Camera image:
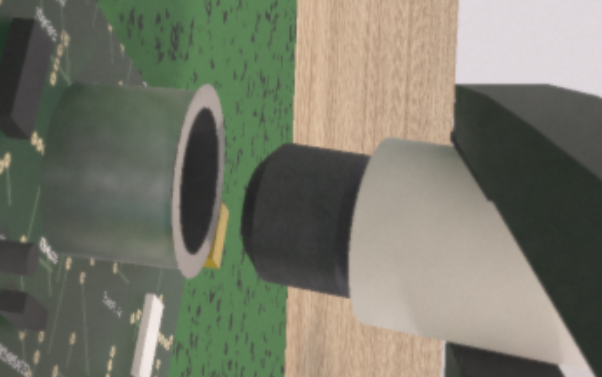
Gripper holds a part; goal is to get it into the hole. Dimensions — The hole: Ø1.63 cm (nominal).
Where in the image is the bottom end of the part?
(259, 208)
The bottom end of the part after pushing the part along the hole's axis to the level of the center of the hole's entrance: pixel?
(210, 203)
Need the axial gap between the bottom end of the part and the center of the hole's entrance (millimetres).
5.8 mm
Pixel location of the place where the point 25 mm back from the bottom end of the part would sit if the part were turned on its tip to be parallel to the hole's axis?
(486, 232)
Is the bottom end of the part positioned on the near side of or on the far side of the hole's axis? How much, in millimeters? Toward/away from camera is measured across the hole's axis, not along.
far side, 5.9 mm
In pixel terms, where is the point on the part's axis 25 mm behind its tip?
(479, 247)
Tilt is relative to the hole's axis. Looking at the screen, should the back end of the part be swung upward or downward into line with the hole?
upward
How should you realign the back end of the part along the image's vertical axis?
Tilt it up
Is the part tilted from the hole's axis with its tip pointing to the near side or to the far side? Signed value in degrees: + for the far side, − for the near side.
9
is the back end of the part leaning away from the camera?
no
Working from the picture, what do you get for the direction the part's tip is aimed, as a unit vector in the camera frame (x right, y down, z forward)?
[-0.90, -0.08, 0.43]
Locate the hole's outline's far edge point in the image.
(217, 182)
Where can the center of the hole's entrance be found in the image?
(199, 180)
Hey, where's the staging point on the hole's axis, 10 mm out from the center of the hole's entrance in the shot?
(288, 189)
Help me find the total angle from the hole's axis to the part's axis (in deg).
9 deg
